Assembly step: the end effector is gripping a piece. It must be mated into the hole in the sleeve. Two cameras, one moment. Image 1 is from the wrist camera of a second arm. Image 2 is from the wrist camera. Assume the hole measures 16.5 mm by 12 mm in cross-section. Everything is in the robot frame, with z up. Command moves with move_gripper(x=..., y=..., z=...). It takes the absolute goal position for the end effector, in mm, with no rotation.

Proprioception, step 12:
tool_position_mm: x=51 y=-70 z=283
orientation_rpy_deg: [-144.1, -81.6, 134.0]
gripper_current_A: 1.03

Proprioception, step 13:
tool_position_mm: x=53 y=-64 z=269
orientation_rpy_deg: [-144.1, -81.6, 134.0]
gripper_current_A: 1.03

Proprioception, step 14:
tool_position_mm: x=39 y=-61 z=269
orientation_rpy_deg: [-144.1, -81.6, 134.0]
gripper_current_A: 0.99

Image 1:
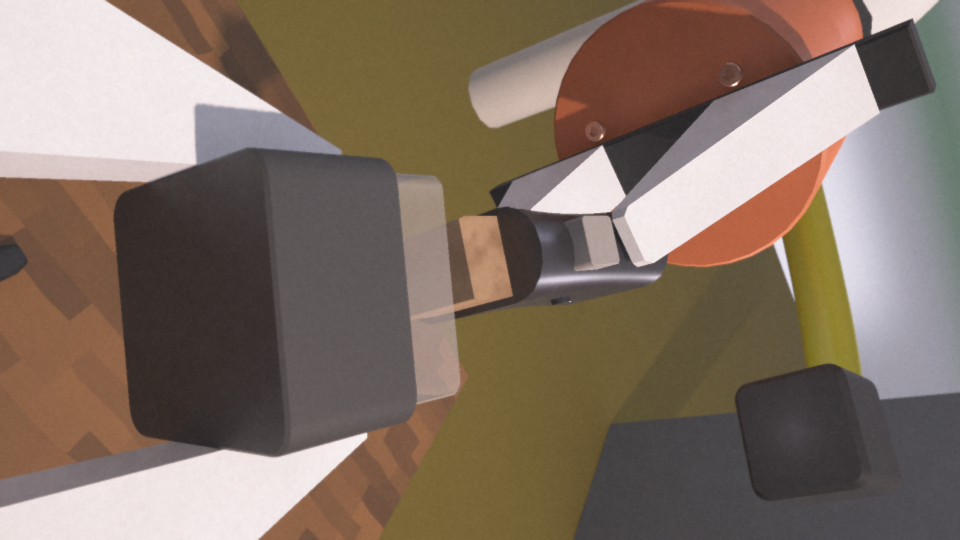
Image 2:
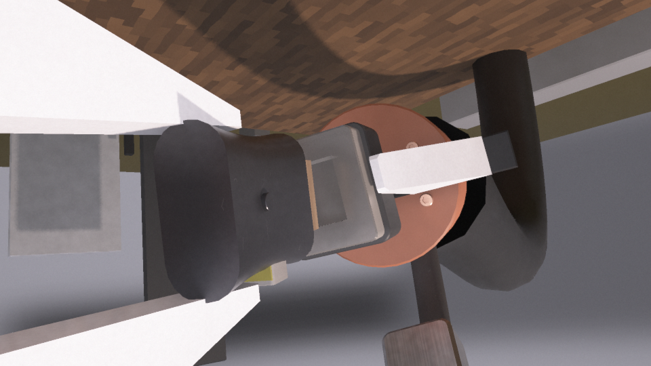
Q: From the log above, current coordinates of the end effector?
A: x=39 y=-61 z=269
